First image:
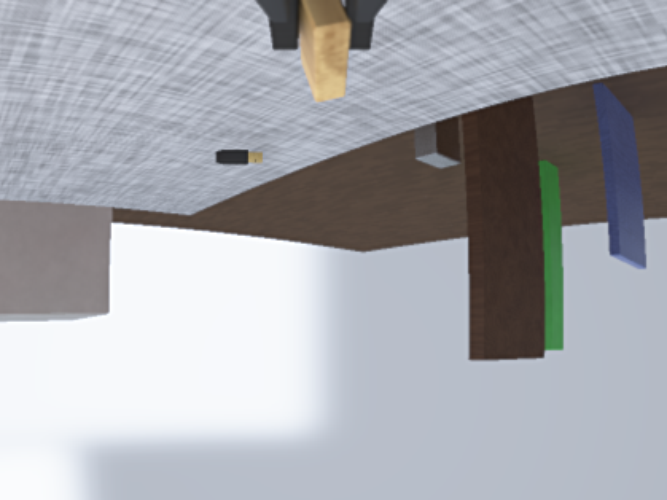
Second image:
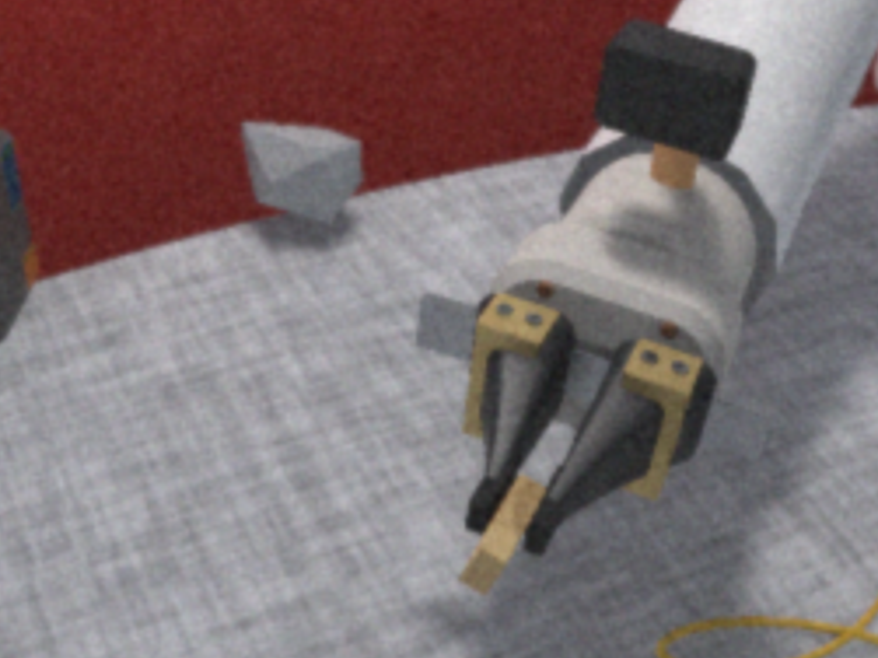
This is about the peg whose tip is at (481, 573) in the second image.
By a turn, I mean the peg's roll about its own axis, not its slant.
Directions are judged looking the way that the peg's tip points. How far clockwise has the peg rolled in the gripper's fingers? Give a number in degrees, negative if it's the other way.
-16.1

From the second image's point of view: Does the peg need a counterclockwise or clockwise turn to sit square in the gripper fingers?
Counterclockwise

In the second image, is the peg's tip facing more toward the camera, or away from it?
Toward
